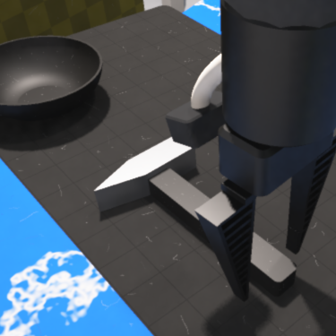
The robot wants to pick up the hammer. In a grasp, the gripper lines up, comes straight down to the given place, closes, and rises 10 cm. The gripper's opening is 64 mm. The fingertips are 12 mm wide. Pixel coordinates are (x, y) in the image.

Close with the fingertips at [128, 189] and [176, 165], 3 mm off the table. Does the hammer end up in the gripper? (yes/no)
no
